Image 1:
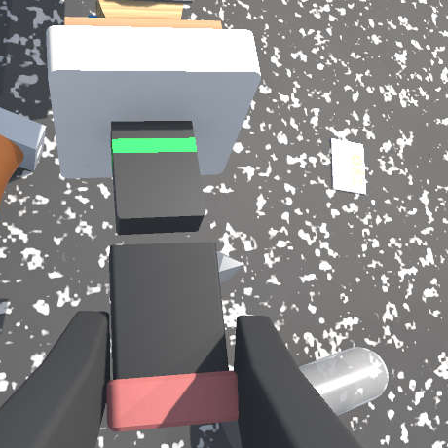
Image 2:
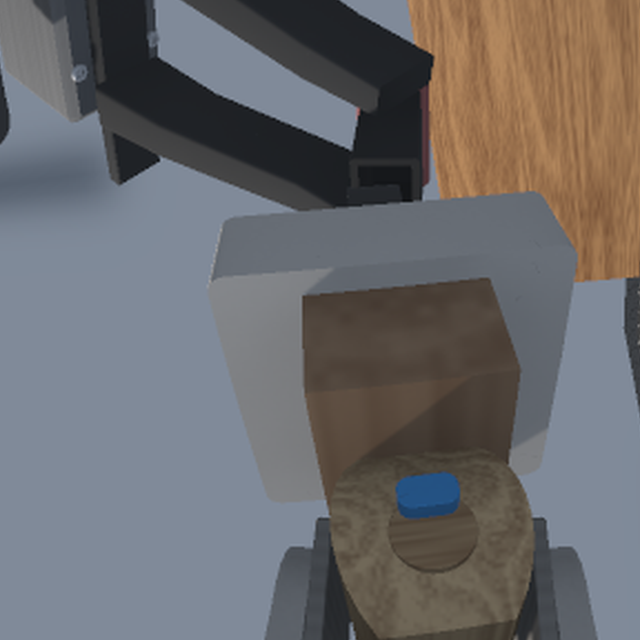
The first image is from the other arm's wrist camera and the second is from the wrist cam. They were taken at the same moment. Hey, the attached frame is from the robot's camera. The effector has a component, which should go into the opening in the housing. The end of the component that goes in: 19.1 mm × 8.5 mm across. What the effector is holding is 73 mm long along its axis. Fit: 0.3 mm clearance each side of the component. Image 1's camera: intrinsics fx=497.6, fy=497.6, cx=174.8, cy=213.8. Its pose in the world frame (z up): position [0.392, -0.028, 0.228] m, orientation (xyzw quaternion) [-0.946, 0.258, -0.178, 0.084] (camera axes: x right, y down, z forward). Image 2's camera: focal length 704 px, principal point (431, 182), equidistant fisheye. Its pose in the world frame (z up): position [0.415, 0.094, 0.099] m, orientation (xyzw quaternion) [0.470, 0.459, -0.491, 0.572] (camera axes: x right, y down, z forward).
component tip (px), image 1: (160, 225)
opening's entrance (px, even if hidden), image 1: (160, 250)
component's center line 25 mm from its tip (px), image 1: (150, 132)
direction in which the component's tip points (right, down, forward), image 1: [0.11, 0.89, -0.45]
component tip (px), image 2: (375, 231)
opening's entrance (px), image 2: (387, 212)
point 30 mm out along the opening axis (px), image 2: (376, 335)
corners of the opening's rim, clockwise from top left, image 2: (357, 165), (411, 165), (414, 256), (364, 256)
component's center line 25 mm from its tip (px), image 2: (391, 333)
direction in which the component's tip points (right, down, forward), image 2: [-0.15, -0.53, 0.83]
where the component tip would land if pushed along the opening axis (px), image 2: (376, 213)
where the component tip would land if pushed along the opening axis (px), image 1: (162, 248)
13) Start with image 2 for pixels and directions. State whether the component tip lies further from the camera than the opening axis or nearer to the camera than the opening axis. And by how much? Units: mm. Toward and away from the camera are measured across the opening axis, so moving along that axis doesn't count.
0.3 mm further
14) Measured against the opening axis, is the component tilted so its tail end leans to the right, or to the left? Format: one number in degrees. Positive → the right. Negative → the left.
9
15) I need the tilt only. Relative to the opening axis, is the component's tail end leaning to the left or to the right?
right
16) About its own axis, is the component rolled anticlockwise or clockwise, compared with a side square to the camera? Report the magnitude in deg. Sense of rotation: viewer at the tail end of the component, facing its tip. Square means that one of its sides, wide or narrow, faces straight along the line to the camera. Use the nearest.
4° clockwise
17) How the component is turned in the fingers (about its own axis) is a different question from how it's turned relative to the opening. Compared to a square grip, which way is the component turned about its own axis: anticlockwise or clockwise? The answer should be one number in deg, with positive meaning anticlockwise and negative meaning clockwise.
0
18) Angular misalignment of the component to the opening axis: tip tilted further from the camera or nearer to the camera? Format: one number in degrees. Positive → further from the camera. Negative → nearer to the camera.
2
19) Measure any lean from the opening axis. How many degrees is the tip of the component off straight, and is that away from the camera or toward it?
2°, away from the camera
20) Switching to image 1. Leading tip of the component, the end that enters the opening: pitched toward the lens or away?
Toward the lens
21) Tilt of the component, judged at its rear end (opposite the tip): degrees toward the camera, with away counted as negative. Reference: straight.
-9°
